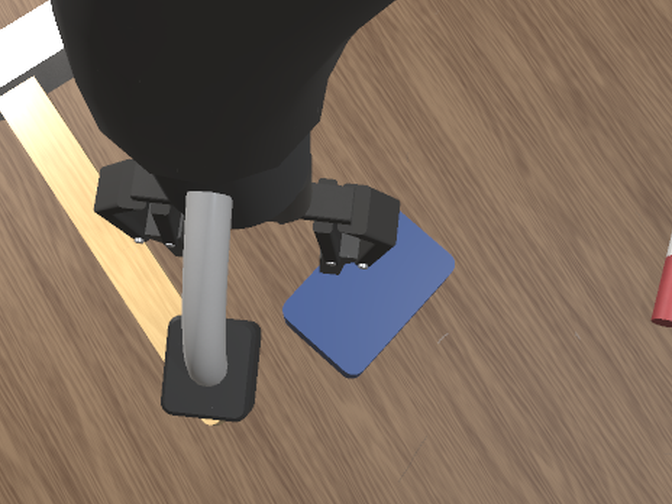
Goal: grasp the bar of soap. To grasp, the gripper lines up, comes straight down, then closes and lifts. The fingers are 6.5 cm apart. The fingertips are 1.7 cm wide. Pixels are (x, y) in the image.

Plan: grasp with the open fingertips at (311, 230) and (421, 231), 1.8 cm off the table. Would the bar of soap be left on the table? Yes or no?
Yes
